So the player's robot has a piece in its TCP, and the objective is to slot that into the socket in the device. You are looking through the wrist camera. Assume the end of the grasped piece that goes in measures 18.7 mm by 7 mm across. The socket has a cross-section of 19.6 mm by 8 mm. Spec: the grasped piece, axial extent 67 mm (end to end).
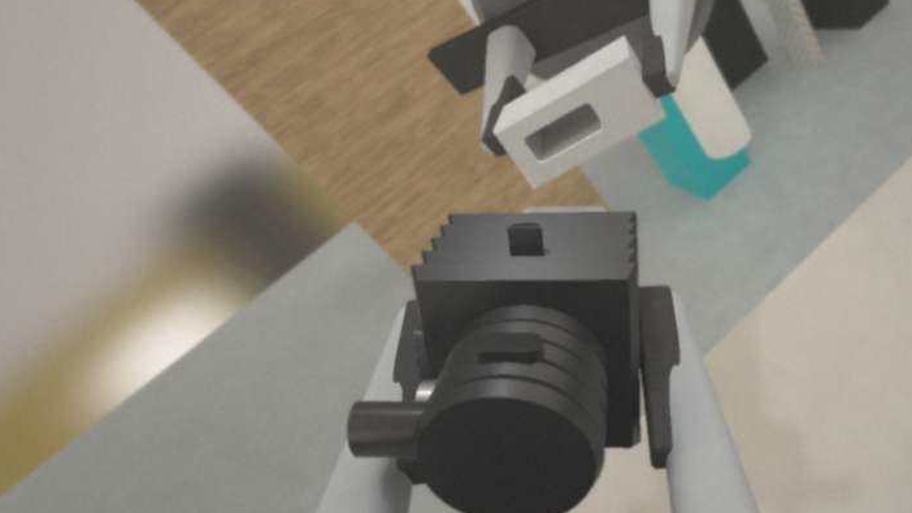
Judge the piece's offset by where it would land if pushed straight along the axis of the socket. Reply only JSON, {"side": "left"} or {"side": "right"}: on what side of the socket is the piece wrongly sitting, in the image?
{"side": "right"}
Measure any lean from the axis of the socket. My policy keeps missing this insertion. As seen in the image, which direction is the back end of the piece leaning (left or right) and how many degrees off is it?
Left, 4 degrees
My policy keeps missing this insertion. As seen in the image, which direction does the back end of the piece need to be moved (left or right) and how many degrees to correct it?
Right, 4 degrees
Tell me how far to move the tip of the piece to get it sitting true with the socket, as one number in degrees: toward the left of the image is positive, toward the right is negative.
4°
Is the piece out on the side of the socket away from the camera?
Yes
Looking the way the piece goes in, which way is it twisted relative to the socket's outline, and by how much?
Clockwise, 28°
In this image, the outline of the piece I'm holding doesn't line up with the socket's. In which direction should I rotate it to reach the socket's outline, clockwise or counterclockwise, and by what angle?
Counterclockwise, 28°.
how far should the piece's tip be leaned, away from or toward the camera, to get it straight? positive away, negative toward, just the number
-5°
